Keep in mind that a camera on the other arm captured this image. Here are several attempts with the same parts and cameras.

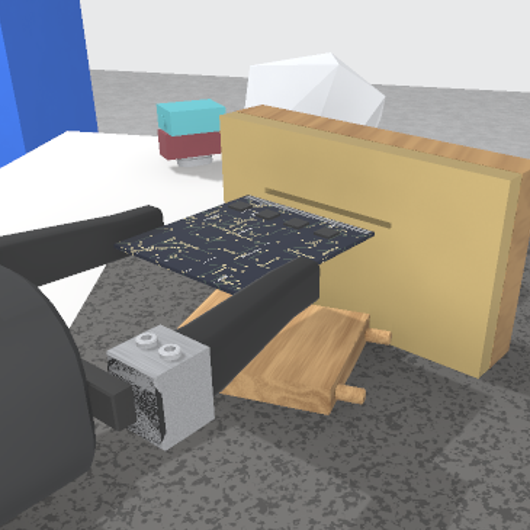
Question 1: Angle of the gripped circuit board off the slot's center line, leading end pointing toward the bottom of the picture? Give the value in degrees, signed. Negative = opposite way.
0
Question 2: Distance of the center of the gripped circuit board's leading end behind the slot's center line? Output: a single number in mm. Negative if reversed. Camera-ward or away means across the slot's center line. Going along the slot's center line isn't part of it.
0.0
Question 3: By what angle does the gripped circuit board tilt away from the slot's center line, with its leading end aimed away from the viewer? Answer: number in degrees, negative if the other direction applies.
0
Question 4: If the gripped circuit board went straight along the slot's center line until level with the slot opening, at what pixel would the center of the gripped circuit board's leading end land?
(324, 207)
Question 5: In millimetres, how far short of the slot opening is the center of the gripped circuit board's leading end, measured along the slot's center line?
10.4 mm

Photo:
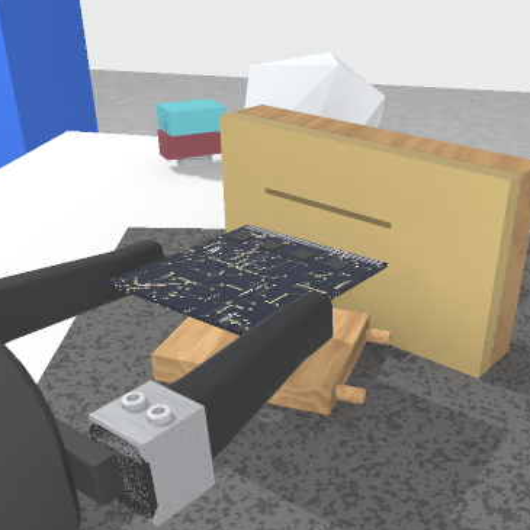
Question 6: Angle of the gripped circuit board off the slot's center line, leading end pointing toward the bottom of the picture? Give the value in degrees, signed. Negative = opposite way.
0
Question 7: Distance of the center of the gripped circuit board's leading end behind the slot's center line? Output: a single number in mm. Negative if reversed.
-11.3
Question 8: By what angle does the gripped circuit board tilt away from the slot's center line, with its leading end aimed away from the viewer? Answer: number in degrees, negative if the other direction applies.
+2
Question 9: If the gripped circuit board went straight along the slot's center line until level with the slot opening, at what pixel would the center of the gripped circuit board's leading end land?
(355, 224)
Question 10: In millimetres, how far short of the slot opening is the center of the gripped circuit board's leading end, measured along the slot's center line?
26.4 mm
